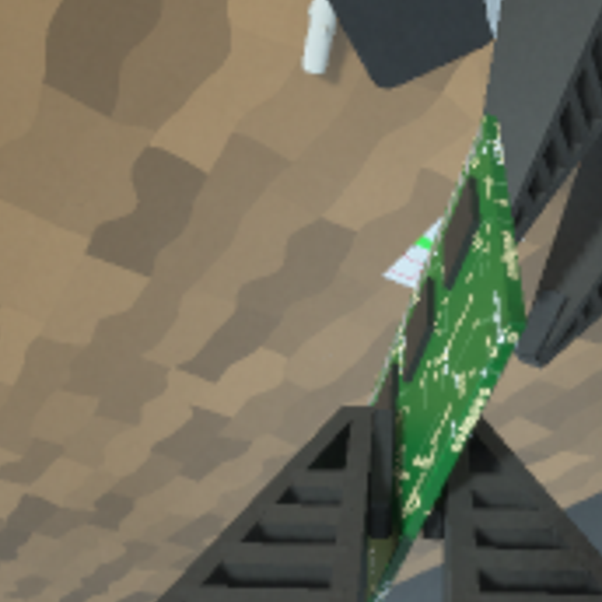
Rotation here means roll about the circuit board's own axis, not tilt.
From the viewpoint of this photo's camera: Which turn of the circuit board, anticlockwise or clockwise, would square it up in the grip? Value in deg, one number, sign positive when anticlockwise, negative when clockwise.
+17
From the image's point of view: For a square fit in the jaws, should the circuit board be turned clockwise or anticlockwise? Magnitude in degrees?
anticlockwise, 17°
